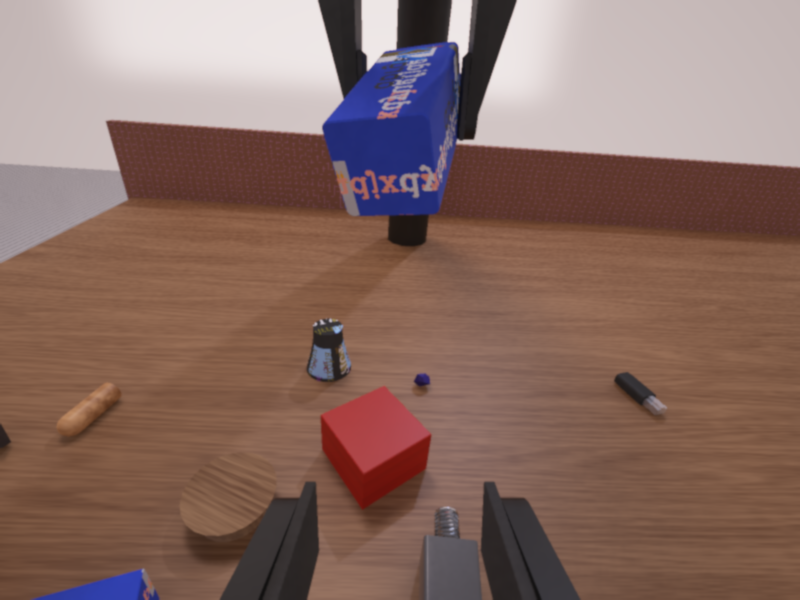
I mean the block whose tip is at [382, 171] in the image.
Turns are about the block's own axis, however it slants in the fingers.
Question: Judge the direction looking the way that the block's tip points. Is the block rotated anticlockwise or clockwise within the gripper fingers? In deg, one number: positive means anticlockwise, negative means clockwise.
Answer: -10
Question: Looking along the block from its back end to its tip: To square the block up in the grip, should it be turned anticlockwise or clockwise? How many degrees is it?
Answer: 10 degrees anticlockwise
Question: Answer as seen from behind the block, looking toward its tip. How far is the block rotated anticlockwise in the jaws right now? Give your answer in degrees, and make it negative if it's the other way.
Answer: -10
